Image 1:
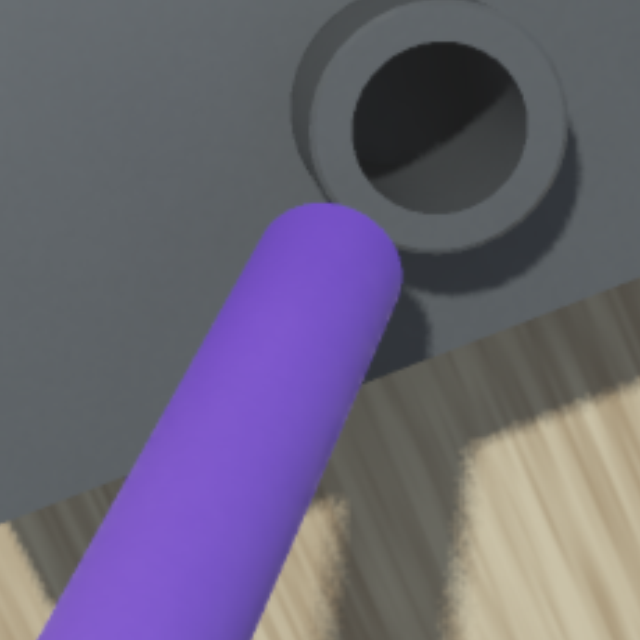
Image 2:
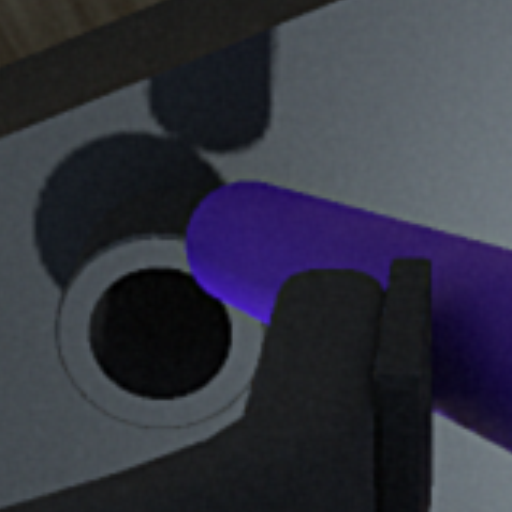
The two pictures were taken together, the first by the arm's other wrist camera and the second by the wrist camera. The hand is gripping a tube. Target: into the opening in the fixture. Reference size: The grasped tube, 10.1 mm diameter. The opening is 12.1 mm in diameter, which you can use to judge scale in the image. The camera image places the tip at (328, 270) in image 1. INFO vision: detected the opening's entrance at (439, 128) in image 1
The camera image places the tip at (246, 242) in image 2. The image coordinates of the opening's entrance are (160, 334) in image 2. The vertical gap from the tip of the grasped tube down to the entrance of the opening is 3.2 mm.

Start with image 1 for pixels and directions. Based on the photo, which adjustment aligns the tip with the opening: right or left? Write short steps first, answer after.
Tip at (328, 270), opening at (439, 128)
Gap along the axis ≈ 3.2 mm
Pushed straight in, it lands at (322, 261)
Its miss has a component of 112.4 px left
Scale that way ≈ 14.5 px/mm
Offset = 112.4 / 14.5 = 7.8 mm
Answer: right

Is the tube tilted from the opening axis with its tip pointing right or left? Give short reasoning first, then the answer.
Tip at (328, 270)
30 mm back along its center line: (220, 490)
If it were straight, that would be at (396, 377)
The difference has a component of 167.3 px left
At about 17.45 px/mm, that's 167.3 / 17.45 = 9.6 mm
Its back end leans asin(9.6 / 30) = 19° that way, so its tip points right
Answer: right

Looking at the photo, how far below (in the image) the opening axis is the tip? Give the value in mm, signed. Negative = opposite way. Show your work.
Tip at (328, 270), opening at (439, 128)
Gap along the axis ≈ 3.2 mm
Pushed straight in, it lands at (322, 261)
Its miss has a component of 133.2 px down in the image
Scale that way ≈ 14.23 px/mm
Offset = 133.2 / 14.23 = 9.4 mm
Answer: 9.4

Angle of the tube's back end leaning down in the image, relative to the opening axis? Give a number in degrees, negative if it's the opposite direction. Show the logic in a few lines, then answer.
Tip at (328, 270)
30 mm back along its center line: (220, 490)
If it were straight, that would be at (396, 377)
The difference has a component of 126.8 px down in the image
At about 16.8 px/mm, that's 126.8 / 16.8 = 7.5 mm
Its back end leans asin(7.5 / 30) = 14° that way, so its tip points up in the image
Answer: 14
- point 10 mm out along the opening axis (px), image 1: (466, 150)
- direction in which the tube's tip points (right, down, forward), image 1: [0.35, -0.43, 0.83]
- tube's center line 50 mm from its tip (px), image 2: (438, 317)
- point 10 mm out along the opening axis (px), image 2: (144, 384)
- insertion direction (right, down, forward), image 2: [-0.03, -0.20, 0.98]
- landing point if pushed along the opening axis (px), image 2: (250, 228)

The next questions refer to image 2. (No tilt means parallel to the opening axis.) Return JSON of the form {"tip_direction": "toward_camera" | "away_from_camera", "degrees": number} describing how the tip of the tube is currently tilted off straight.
{"tip_direction": "away_from_camera", "degrees": 20}
